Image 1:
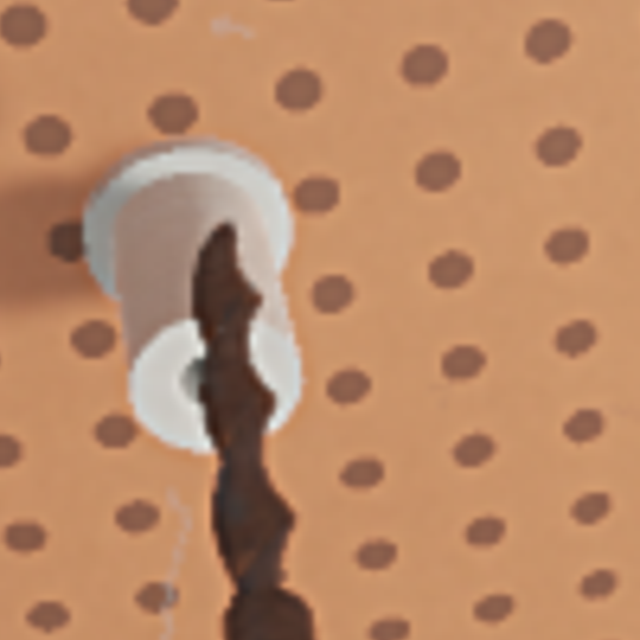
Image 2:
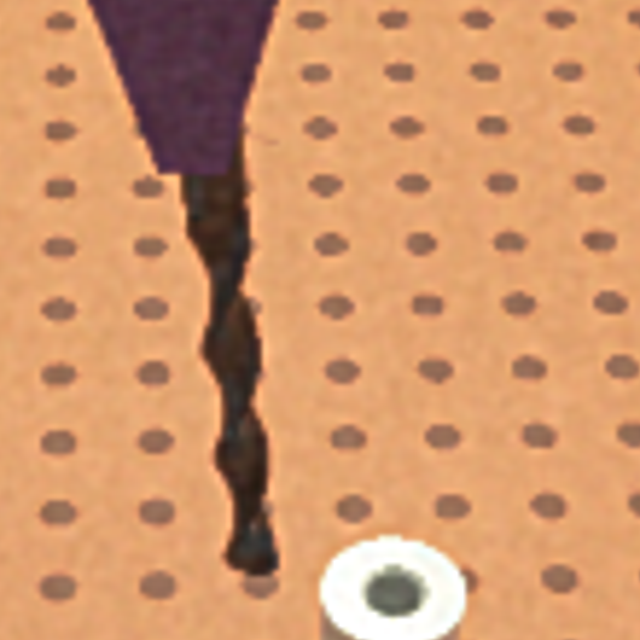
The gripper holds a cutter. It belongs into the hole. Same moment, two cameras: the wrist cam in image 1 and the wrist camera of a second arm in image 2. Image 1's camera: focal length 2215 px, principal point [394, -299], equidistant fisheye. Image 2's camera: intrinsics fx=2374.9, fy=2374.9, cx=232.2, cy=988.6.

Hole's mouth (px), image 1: [216, 384]
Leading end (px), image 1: [221, 250]
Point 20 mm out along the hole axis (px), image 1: [252, 566]
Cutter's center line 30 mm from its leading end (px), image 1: [252, 503]
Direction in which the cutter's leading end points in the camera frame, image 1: [-0.13, -0.26, 0.96]
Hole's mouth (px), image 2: [394, 591]
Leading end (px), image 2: [251, 564]
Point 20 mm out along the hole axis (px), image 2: [412, 422]
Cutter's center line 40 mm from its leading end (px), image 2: [216, 208]
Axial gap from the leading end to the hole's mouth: 1.3 mm
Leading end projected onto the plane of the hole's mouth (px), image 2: [250, 575]
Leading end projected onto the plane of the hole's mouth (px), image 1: [219, 239]
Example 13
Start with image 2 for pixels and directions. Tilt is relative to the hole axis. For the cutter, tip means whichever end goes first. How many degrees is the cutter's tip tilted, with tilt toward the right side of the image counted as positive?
5°
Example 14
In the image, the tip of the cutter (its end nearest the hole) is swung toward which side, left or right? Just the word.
right
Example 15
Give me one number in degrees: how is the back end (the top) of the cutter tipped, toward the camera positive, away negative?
+3°
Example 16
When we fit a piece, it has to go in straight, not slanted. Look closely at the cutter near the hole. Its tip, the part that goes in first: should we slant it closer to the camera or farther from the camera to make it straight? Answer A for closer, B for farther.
A
